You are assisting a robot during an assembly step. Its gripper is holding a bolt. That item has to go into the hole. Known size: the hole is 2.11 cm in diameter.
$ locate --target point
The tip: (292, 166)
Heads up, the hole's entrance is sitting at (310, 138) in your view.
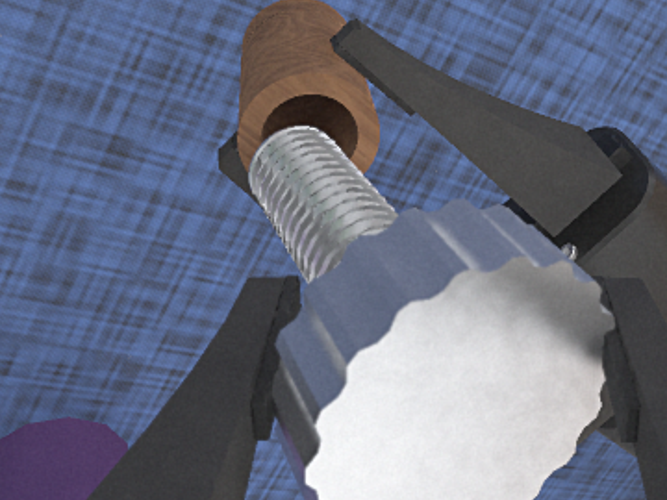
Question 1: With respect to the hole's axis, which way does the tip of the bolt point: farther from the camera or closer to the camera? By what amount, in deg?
Closer, 1°
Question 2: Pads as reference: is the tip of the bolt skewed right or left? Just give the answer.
Left
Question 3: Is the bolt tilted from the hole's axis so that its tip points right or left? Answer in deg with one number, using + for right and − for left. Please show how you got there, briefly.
Tip at (292, 166)
50 mm back along its center line: (397, 308)
If it were straight, that would be at (305, 328)
The difference has a component of 93.7 px right
At about 6.48 px/mm, that's 93.7 / 6.48 = 14.5 mm
Its rear end leans asin(14.5 / 50) = 17° that way, so its tip points left
So: -17
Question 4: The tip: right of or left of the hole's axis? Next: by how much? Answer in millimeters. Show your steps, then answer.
Tip at (292, 166), hole at (310, 138)
Gap along the axis ≈ 7.2 mm
Pushed straight in, it lands at (291, 150)
Its miss has a component of 19.8 px left
Scale that way ≈ 4.65 px/mm
Offset = 19.8 / 4.65 = 4.3 mm
So: Left, 4.3 mm
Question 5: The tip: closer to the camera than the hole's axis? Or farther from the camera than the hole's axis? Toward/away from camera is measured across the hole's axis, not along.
Farther
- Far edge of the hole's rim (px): (314, 180)
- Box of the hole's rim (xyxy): [260, 94, 357, 180]
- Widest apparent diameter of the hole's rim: 98 px
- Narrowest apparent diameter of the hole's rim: 86 px
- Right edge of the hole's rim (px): (358, 132)
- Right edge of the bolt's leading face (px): (332, 155)
